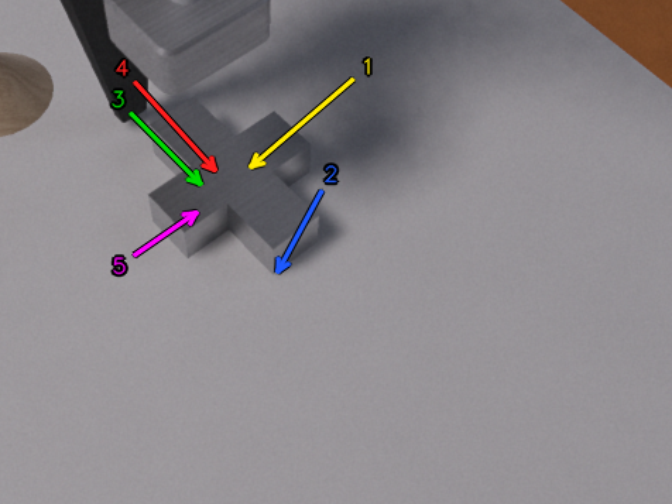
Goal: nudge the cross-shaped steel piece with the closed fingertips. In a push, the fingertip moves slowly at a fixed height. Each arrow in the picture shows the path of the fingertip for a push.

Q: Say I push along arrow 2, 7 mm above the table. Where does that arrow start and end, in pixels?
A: From (321, 191) to (278, 271)

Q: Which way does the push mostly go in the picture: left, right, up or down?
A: down

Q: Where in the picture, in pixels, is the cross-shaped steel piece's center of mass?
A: (232, 182)

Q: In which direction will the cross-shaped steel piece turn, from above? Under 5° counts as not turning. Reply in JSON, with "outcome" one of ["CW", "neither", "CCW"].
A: {"outcome": "CW"}
